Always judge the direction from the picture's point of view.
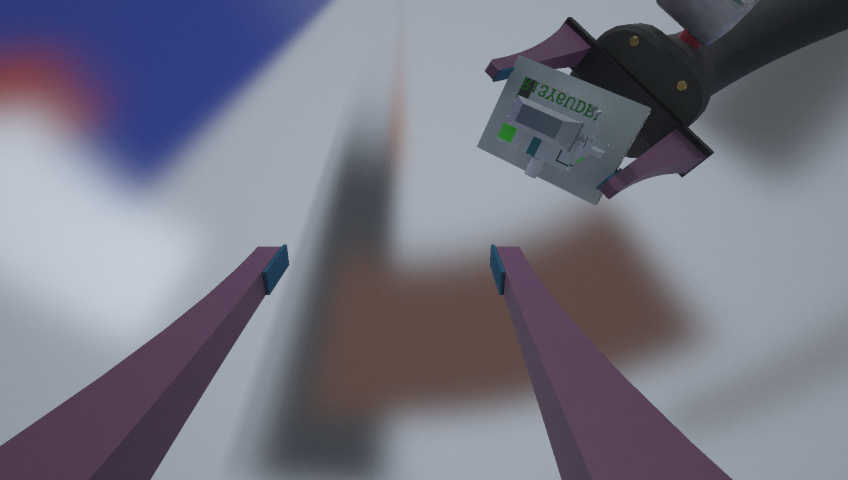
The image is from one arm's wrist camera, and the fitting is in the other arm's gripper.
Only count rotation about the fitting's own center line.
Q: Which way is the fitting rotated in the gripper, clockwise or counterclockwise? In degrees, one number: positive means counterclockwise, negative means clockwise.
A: +20
